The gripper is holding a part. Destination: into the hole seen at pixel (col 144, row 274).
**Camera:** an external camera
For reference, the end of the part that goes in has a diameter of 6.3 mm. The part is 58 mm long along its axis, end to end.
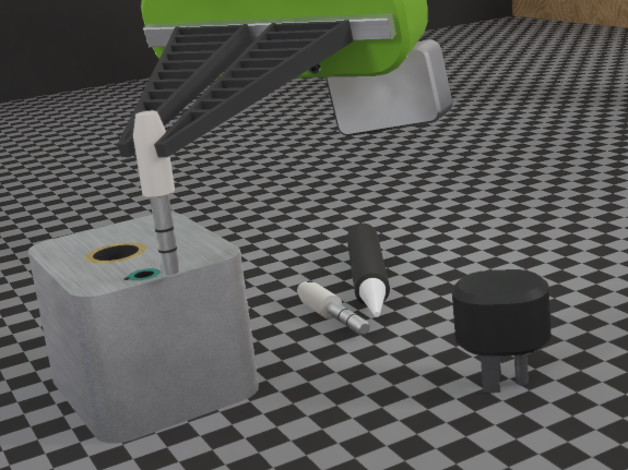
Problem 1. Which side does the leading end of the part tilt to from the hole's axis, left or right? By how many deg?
0 deg
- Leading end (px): (171, 274)
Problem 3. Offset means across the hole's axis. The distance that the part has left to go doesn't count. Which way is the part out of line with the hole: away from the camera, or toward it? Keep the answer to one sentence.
It is out of line toward the camera.
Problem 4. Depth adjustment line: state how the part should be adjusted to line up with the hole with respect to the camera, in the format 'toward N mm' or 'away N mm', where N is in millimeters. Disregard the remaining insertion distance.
away 9.2 mm
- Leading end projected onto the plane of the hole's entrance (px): (172, 278)
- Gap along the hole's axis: 1.5 mm
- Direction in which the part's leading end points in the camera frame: [0.08, 0.96, 0.27]
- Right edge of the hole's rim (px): (154, 272)
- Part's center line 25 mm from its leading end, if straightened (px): (160, 206)
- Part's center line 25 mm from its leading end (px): (160, 206)
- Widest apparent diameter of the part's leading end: 13 px
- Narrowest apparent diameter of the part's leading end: 4 px
